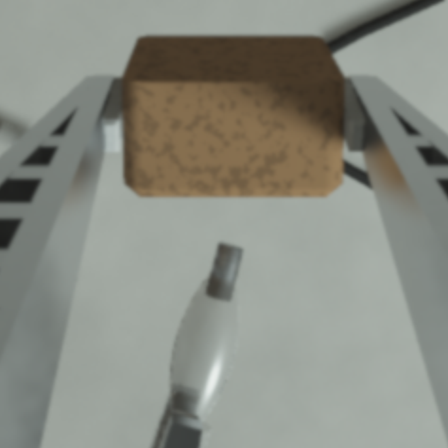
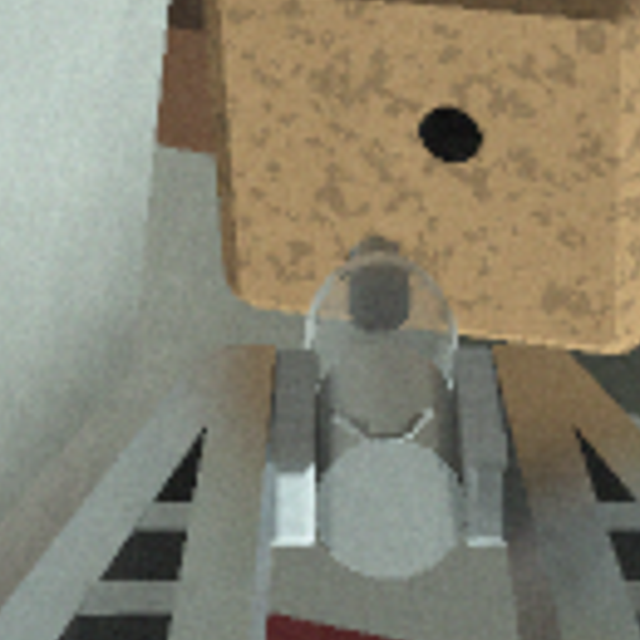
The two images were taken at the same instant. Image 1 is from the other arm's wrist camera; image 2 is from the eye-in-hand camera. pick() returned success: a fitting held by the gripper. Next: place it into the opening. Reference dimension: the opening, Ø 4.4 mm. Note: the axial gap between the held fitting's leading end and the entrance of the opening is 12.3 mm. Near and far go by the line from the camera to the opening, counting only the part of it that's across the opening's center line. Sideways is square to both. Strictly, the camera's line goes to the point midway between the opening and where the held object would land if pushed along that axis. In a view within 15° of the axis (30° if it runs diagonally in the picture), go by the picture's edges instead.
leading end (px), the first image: (231, 245)
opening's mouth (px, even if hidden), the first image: (210, 169)
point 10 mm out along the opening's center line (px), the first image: (211, 235)
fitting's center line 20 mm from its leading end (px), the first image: (195, 383)
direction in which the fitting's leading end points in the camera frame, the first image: [0.26, -0.96, 0.13]
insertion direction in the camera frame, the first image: [0.00, -0.99, -0.16]
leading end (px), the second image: (376, 265)
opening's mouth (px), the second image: (450, 135)
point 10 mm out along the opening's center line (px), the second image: (411, 210)
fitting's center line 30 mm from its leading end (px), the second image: (385, 438)
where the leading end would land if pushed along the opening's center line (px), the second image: (425, 170)
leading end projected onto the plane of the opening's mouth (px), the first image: (231, 165)
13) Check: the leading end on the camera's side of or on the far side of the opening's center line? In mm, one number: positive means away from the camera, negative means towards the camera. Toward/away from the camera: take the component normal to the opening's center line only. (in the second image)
3.4
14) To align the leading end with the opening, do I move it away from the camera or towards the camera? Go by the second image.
towards
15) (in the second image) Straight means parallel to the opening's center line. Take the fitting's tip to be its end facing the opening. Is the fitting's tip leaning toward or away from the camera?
It's leaning away from the camera.
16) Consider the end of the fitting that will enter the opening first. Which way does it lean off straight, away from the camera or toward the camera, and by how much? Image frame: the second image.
Away from the camera, 21°
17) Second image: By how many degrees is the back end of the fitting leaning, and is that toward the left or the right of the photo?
9°, toward the right.
